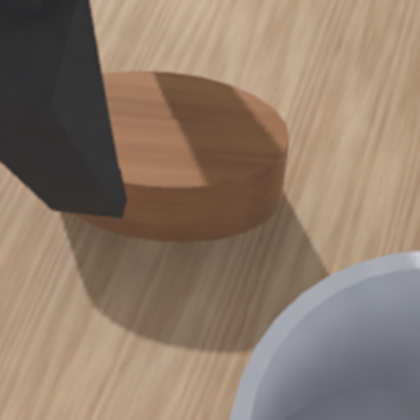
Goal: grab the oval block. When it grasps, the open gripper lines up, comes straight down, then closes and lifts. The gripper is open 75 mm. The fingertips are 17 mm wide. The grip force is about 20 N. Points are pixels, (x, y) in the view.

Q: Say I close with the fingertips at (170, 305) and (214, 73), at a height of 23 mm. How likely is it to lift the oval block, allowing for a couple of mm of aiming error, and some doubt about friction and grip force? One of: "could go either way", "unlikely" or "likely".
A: likely
